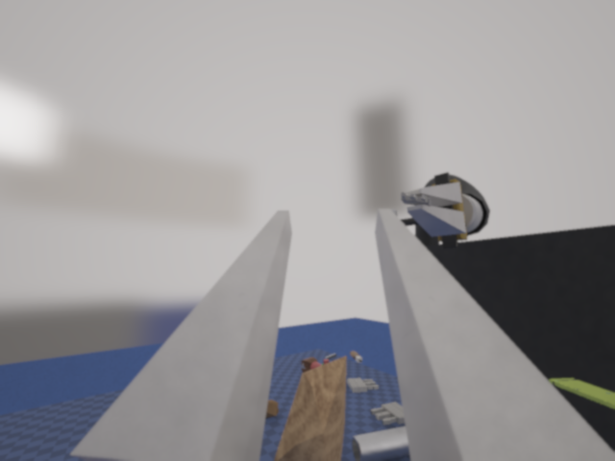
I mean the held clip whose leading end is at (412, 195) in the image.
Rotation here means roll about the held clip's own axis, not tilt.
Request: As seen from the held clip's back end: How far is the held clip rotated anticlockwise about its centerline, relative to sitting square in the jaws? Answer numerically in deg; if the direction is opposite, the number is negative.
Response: 18
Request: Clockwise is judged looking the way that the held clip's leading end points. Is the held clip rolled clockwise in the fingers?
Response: No
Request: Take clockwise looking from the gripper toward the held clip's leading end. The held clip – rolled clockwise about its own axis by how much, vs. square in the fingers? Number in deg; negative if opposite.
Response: -18
